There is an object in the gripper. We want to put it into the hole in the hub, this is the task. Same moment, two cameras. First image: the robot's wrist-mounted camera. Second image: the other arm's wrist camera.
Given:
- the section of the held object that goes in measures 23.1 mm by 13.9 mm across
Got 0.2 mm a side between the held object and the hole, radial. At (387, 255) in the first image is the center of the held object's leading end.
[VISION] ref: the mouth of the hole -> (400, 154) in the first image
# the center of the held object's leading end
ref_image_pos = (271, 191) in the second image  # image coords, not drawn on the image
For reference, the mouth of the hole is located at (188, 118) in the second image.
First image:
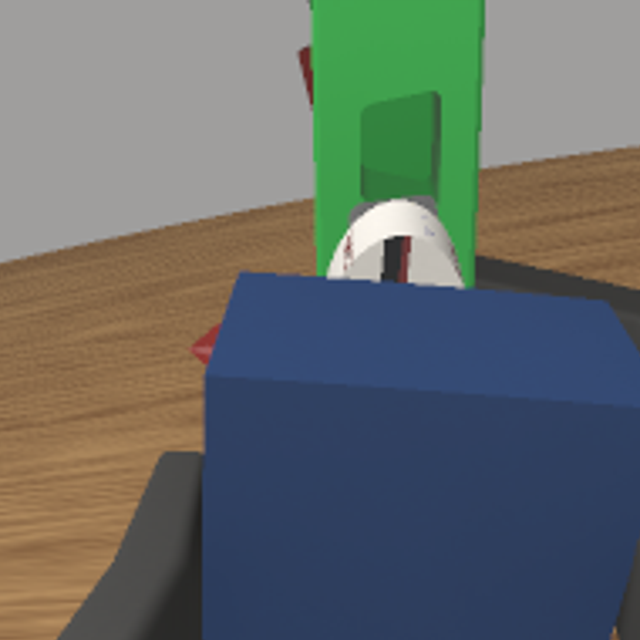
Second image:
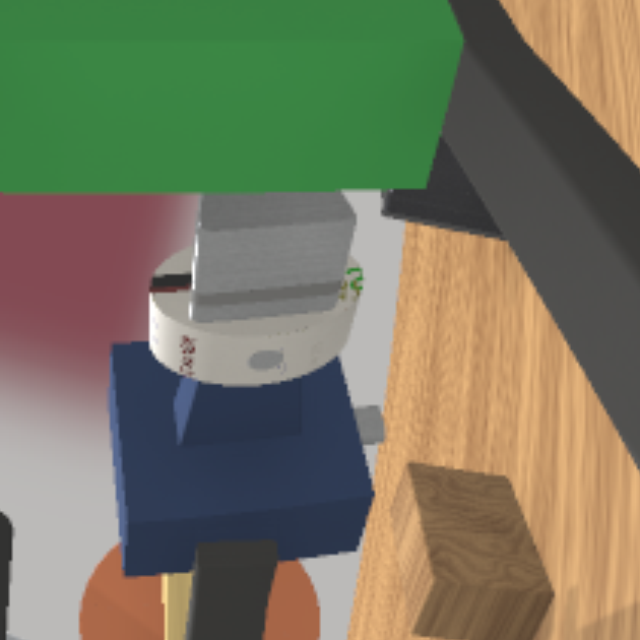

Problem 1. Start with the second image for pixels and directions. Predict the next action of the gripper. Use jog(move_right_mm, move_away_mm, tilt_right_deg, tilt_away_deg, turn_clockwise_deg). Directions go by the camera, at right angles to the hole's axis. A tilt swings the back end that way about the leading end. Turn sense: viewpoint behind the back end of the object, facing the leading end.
jog(-12.0, -4.4, 0, 0, -5)
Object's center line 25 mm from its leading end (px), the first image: (392, 318)
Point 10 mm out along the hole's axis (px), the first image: (403, 171)
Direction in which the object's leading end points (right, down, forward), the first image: [0.00, -0.55, 0.84]
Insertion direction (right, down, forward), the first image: [0.00, -0.55, 0.84]
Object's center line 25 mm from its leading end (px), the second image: (256, 297)
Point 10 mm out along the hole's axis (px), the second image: (185, 173)
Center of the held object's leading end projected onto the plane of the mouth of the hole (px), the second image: (282, 103)
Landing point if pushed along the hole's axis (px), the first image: (384, 220)
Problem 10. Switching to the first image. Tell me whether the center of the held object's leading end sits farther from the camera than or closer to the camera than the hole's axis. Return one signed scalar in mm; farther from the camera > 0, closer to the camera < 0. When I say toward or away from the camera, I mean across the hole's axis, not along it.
12
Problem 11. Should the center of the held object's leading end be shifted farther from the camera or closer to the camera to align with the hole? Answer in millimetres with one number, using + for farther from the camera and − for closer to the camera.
-12
